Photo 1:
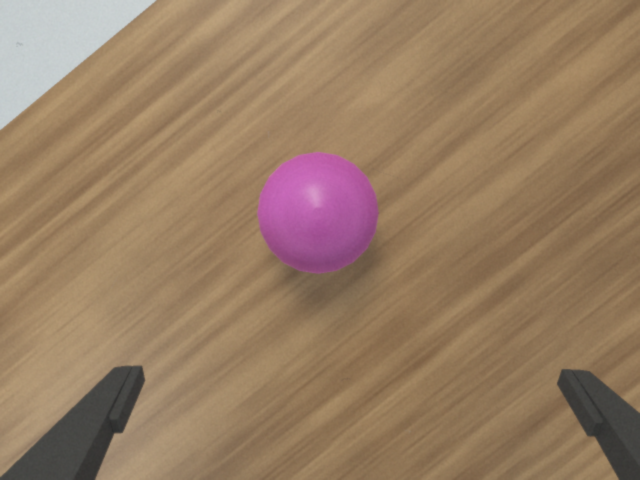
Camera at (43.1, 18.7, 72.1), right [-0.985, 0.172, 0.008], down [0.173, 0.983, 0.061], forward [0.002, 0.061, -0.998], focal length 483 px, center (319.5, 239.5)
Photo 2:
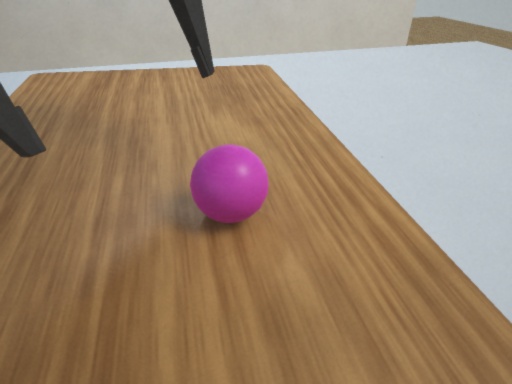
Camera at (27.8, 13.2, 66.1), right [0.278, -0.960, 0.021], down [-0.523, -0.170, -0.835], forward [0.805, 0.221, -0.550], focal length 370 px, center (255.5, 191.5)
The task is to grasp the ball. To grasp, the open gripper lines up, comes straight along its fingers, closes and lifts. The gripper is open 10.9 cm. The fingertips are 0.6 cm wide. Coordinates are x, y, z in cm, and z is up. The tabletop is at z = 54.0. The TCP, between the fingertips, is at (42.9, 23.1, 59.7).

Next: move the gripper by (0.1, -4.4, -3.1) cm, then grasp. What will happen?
It's held firmly, and lifts cleanly.

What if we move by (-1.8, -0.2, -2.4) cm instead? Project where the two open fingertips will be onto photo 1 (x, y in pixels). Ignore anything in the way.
(228, 330) and (575, 334)

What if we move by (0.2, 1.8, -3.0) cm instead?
(182, 395) and (515, 398)

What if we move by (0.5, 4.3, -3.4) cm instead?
(189, 463) and (511, 465)
